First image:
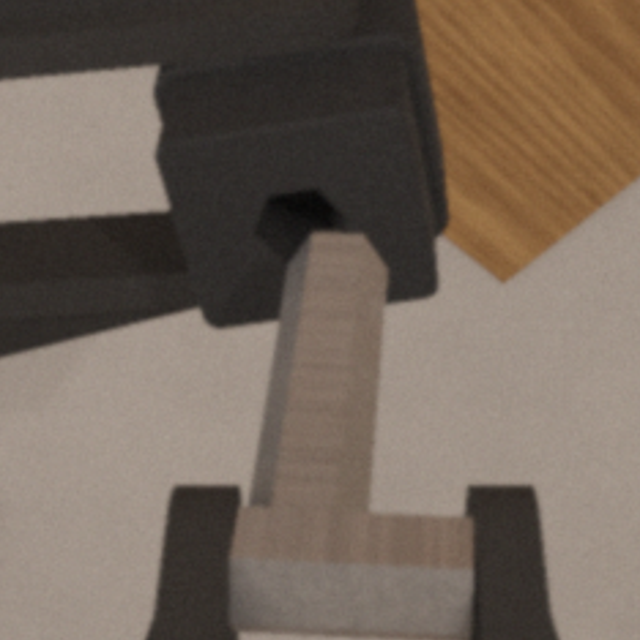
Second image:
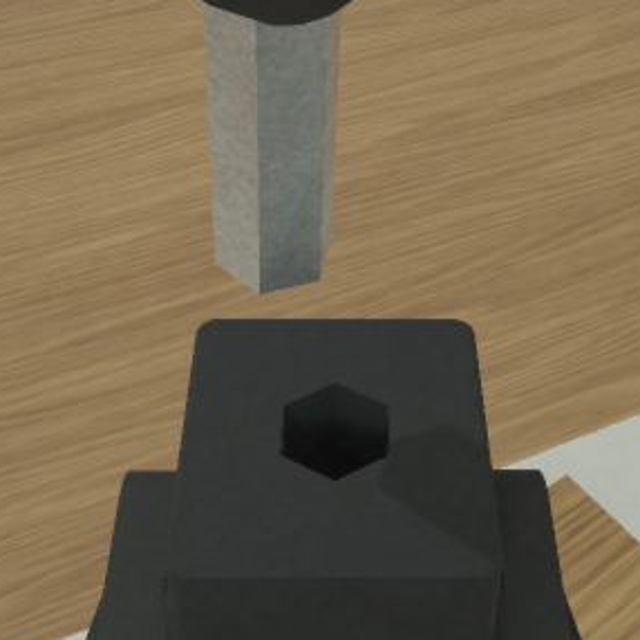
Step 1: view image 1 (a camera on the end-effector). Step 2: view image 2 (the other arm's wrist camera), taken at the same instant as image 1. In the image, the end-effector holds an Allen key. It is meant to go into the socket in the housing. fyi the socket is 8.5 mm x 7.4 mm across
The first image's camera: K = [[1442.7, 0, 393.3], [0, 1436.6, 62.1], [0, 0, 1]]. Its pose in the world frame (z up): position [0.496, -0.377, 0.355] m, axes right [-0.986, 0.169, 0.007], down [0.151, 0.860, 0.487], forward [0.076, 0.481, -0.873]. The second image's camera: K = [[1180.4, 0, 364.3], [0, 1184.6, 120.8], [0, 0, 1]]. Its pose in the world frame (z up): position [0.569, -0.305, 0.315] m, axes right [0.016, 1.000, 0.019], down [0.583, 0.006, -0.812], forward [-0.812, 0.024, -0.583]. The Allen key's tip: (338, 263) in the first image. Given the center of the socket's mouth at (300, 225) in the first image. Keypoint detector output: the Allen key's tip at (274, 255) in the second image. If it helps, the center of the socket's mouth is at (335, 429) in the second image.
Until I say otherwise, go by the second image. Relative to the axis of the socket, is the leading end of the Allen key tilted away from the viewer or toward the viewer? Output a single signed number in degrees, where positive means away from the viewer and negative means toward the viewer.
+4

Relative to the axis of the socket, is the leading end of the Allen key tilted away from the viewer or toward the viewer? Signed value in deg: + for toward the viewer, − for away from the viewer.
-4

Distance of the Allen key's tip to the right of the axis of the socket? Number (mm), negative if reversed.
-3.9

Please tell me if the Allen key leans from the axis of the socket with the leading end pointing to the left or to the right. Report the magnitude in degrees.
1 degree left

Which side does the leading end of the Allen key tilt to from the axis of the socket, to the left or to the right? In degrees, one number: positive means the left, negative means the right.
+1

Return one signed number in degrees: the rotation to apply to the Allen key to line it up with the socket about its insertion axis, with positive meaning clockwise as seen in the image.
-11

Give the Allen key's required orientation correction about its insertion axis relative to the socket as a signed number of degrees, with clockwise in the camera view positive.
-11°

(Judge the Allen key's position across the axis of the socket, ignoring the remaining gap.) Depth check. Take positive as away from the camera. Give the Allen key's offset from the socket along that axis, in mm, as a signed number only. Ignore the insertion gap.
+4.5

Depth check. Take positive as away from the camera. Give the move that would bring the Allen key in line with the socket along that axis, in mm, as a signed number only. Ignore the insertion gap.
-4.5
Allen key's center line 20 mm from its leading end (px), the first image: (315, 450)
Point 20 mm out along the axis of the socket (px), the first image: (291, 377)
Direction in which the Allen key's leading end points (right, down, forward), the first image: [0.05, -0.52, 0.85]
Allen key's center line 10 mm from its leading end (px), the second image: (274, 138)
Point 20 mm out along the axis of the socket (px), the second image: (336, 200)
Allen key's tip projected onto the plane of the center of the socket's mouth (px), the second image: (278, 381)
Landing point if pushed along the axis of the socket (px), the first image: (340, 181)
